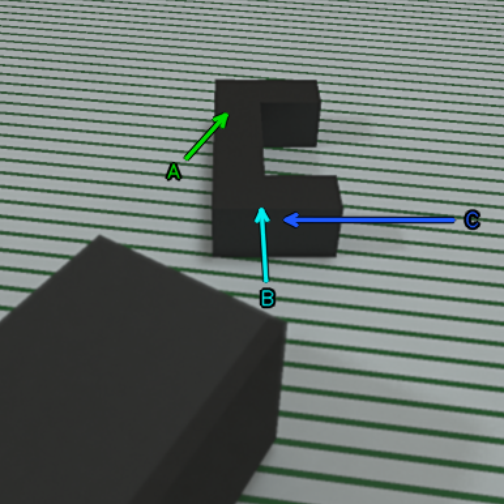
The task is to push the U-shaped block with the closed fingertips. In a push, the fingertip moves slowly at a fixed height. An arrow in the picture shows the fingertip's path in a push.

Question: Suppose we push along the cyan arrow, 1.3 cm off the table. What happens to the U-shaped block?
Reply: It slides along with almost no turn.
